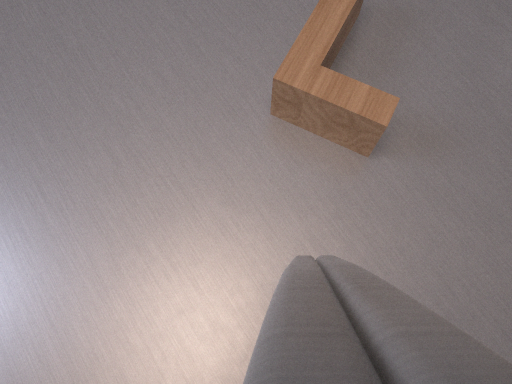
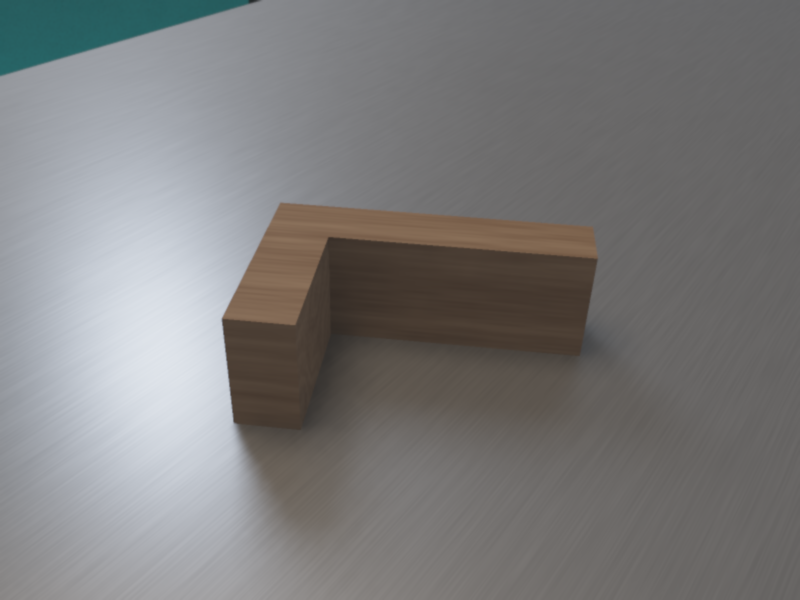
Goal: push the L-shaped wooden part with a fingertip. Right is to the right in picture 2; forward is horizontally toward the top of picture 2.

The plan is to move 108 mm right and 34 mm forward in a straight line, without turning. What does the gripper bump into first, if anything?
Nothing
